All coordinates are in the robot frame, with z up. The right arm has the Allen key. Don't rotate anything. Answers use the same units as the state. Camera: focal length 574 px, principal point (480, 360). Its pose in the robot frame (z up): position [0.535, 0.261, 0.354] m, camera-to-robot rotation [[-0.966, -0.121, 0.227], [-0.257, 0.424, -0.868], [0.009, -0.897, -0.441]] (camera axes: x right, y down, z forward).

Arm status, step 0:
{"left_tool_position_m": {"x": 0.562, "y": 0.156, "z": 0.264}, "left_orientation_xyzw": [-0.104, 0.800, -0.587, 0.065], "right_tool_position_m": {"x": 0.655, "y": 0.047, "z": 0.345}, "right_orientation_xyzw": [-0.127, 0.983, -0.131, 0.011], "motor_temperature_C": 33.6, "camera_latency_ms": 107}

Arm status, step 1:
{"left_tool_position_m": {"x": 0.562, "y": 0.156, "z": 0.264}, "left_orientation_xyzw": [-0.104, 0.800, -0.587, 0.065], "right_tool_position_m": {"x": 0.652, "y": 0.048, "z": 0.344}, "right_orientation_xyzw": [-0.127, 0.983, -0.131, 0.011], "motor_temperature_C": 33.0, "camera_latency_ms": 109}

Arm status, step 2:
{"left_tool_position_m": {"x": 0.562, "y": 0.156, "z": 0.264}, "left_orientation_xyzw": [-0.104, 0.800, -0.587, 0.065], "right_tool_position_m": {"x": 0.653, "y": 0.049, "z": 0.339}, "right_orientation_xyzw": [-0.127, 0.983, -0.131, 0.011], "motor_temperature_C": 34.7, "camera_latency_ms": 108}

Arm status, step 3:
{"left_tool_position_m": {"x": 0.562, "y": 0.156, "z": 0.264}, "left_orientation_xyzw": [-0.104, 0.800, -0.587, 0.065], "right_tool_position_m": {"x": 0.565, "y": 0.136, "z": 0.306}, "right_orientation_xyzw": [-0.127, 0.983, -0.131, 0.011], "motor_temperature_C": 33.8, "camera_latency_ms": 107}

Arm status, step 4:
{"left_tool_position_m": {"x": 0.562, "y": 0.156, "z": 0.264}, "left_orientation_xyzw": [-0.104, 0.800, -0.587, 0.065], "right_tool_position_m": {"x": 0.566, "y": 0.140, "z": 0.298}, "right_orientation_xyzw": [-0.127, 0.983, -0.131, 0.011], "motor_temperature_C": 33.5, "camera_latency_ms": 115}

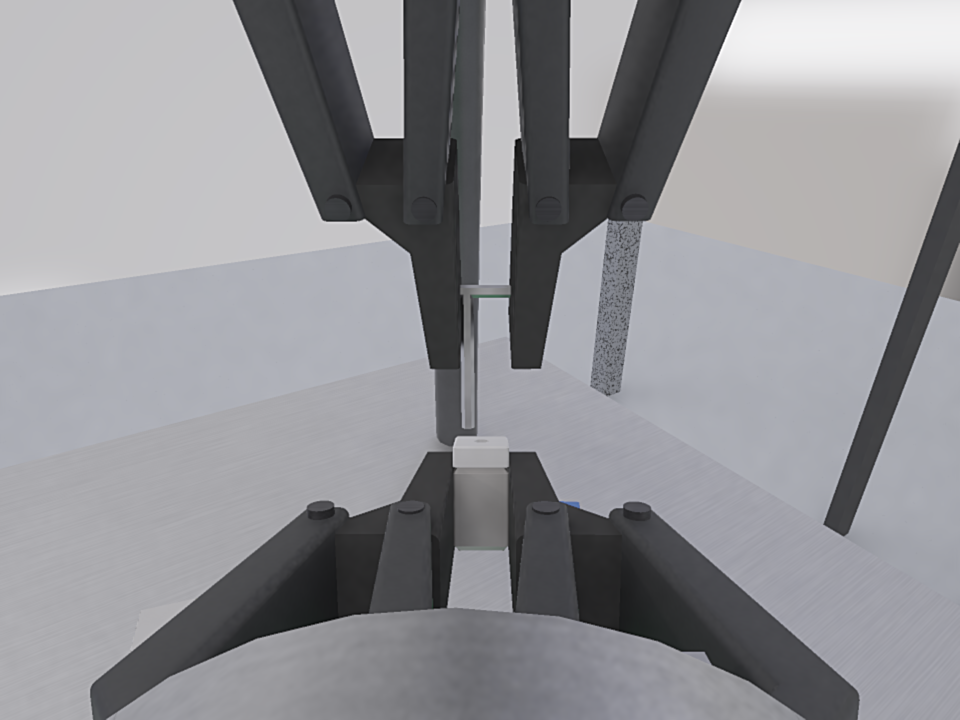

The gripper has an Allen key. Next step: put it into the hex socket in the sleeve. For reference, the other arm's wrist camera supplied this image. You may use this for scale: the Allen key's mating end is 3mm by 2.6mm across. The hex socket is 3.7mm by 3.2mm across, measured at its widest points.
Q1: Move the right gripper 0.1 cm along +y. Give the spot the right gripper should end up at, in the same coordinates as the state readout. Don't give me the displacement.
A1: {"x": 0.566, "y": 0.141, "z": 0.298}
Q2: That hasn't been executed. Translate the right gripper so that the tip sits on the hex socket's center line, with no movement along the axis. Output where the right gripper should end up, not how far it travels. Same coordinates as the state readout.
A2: {"x": 0.562, "y": 0.143, "z": 0.300}
